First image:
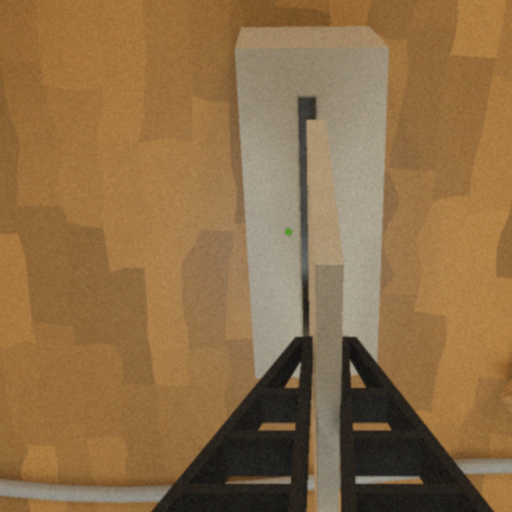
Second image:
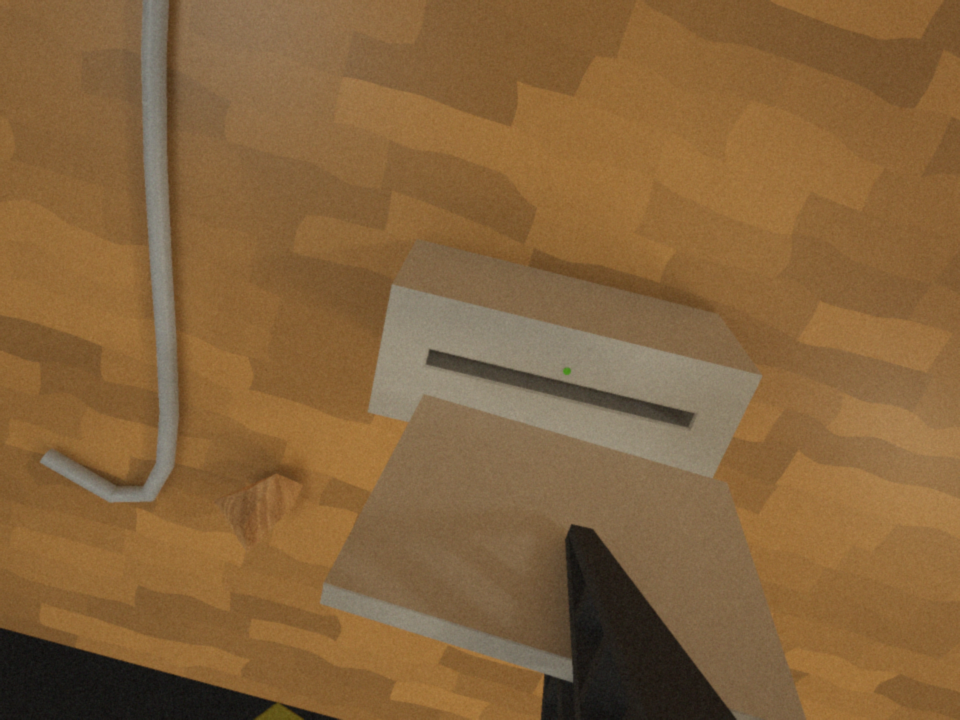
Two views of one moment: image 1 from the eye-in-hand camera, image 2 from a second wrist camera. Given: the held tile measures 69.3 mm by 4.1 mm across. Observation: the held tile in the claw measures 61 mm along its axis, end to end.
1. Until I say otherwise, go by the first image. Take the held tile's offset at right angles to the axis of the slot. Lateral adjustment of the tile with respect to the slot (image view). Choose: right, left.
Left

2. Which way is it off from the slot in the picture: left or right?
Right

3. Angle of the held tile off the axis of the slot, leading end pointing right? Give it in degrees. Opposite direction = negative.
+2

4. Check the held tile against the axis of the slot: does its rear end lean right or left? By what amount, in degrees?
2° left

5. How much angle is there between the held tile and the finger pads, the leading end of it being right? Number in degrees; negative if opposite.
-3

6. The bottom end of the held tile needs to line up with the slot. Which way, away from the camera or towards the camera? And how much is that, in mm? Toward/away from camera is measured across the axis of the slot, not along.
1 mm away

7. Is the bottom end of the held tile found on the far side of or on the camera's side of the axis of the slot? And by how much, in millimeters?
1 mm to the camera's side

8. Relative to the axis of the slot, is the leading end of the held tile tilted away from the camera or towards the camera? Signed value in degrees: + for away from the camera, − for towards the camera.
-6
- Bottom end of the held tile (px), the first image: [317, 261]
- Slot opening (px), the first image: [309, 231]
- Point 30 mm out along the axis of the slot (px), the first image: [314, 278]
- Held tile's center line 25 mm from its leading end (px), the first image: [320, 320]
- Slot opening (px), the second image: [560, 390]
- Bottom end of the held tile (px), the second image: [570, 444]
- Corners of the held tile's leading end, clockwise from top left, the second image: [424, 393], [726, 482], [719, 496], [420, 408]
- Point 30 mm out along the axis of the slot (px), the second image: [567, 456]
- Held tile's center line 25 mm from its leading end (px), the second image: [567, 511]
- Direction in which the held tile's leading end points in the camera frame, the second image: [0.16, -0.39, 0.91]
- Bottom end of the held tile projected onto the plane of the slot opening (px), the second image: [565, 394]
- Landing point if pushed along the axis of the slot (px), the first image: [312, 225]
